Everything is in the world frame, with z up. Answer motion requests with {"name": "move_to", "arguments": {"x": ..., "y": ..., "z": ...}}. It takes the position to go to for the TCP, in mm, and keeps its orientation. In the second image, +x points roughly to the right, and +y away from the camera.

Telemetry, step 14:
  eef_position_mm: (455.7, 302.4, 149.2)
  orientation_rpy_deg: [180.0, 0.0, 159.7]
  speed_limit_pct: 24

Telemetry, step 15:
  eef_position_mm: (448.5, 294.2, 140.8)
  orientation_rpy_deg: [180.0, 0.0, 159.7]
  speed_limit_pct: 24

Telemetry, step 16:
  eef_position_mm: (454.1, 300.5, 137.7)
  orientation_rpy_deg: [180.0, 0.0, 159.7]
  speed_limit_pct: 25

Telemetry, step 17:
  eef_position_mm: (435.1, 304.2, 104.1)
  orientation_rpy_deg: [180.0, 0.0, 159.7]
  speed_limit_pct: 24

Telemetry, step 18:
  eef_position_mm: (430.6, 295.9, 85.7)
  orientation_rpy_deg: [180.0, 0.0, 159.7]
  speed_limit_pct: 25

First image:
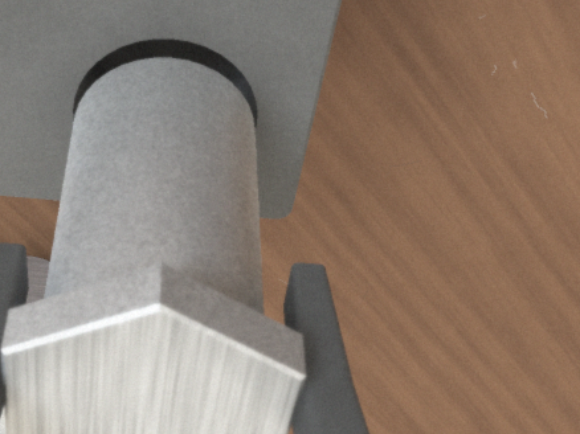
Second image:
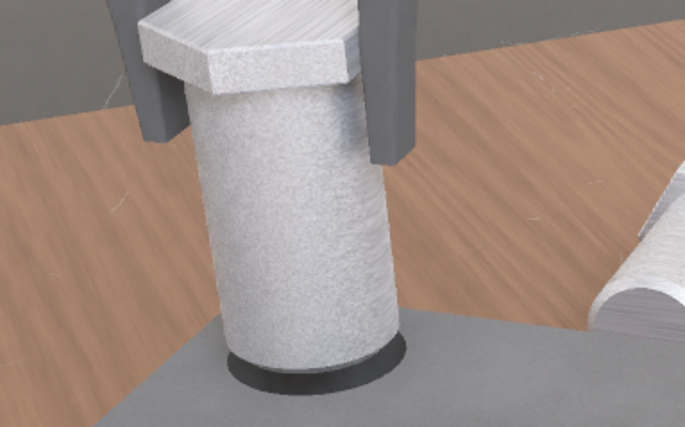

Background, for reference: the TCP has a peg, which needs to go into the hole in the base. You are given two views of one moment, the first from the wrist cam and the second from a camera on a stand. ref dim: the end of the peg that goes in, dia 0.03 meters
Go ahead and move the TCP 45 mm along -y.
{"name": "move_to", "arguments": {"x": 430.6, "y": 250.9, "z": 85.7}}

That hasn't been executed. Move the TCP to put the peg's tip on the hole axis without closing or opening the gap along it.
{"name": "move_to", "arguments": {"x": 430.7, "y": 296.3, "z": 85.7}}
